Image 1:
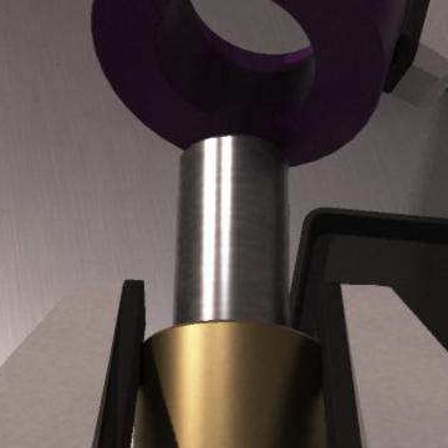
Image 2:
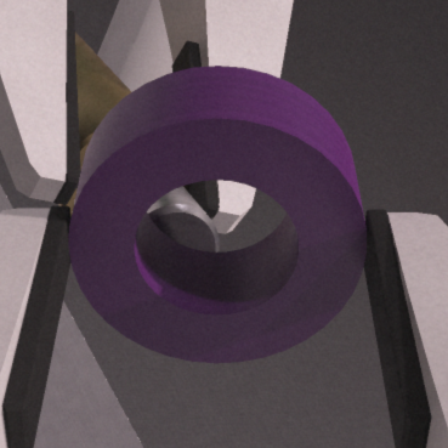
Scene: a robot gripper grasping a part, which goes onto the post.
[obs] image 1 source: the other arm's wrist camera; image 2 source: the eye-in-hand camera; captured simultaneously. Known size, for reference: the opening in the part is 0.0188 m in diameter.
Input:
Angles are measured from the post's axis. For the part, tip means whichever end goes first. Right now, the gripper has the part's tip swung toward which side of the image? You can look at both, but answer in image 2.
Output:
Right

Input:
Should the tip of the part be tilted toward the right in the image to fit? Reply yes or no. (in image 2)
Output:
no

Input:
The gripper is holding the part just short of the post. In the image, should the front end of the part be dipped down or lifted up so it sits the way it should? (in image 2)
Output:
down

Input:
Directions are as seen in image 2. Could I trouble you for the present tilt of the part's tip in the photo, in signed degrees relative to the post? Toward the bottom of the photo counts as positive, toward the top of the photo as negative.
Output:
-11°

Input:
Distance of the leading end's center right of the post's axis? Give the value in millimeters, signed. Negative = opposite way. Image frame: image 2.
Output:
3.5

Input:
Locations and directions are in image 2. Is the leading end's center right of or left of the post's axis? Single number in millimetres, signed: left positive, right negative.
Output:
-3.5

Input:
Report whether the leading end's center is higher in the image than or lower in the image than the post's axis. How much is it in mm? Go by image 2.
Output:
10.9 mm higher

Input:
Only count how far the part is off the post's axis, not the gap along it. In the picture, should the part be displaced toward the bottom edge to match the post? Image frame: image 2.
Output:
Yes
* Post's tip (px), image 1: (233, 159)
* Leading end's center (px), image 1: (232, 58)
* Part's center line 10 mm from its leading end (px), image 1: (255, 5)
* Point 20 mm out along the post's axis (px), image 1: (234, 20)
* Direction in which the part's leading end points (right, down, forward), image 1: [-0.30, 0.77, -0.57]
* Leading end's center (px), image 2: (216, 190)
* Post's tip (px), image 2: (174, 252)
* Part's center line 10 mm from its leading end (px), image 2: (216, 235)
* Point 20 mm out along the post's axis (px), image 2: (223, 321)
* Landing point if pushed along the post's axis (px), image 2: (201, 173)
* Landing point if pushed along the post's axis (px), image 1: (232, 106)
